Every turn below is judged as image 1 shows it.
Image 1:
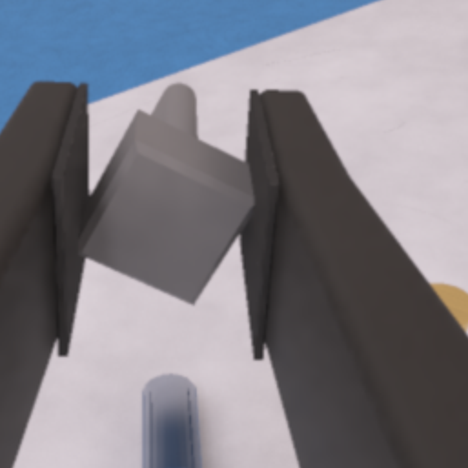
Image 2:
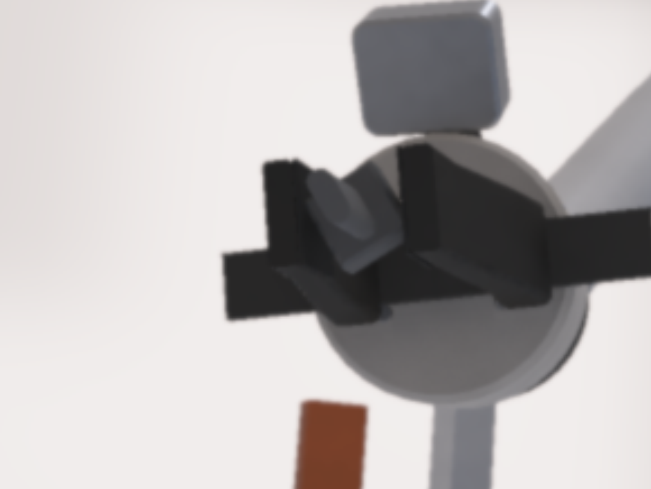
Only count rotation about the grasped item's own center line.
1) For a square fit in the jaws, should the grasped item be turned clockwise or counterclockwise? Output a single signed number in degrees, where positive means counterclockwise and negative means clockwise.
26
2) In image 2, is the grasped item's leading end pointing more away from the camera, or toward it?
Toward
